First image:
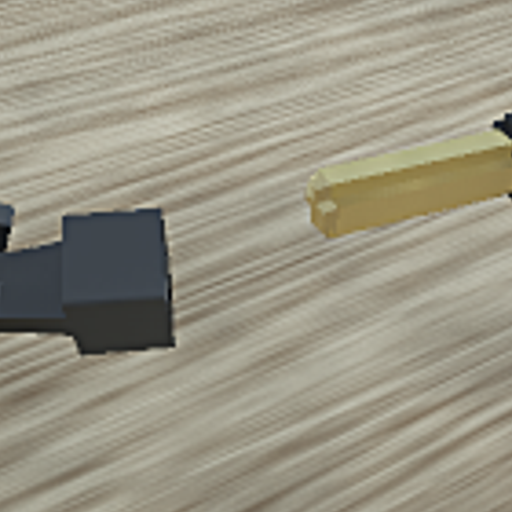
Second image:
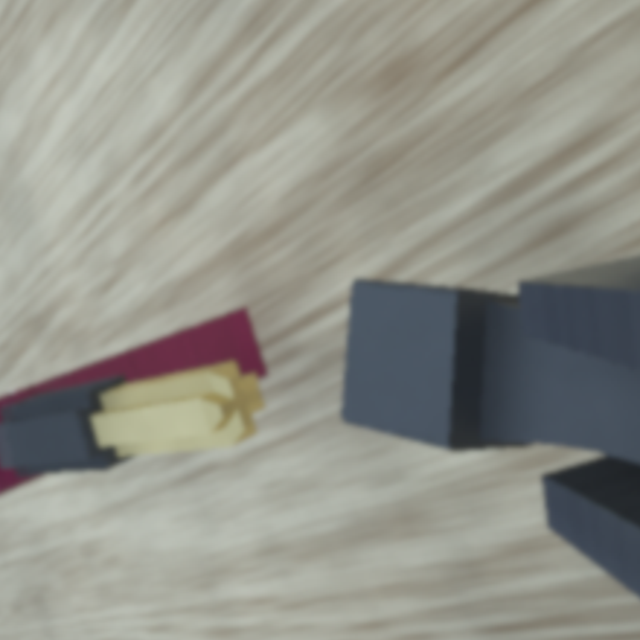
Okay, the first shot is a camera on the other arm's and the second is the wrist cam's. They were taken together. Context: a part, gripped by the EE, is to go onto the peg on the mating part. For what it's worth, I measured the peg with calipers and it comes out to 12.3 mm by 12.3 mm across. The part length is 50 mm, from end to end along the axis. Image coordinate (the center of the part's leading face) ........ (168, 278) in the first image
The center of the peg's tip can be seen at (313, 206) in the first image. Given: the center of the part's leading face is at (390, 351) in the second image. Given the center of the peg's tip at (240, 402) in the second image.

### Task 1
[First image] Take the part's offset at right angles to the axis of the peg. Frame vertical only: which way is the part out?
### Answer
Toward the bottom

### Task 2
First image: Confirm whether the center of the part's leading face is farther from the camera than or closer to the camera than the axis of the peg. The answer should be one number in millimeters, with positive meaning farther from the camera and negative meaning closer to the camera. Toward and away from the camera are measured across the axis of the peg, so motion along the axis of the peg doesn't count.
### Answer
2

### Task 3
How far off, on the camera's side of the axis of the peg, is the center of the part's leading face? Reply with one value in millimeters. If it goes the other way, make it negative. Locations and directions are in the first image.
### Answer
-2

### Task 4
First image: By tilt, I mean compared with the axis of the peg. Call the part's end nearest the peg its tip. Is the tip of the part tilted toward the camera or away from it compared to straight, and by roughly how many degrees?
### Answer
Toward the camera, 13°

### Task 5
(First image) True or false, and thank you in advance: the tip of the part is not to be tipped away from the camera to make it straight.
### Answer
False

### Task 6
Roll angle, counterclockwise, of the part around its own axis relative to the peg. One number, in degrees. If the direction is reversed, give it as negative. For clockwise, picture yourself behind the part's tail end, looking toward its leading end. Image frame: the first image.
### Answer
-19

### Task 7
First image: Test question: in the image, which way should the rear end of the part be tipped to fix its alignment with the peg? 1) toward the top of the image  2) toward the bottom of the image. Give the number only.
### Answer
2

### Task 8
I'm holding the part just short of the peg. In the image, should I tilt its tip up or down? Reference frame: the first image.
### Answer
Up
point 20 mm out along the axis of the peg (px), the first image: (214, 229)
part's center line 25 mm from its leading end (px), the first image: (31, 290)
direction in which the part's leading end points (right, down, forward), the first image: [1.00, -0.08, 0.05]
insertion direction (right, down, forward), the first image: [0.93, -0.24, 0.27]
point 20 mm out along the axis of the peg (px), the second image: (318, 390)
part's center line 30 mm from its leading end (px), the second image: (590, 385)
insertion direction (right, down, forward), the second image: [-0.57, 0.34, 0.75]
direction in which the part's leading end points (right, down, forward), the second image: [-0.65, 0.08, 0.76]
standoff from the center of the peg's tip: 30 mm
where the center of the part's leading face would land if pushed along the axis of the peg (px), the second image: (265, 374)
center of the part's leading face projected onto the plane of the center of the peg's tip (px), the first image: (318, 242)
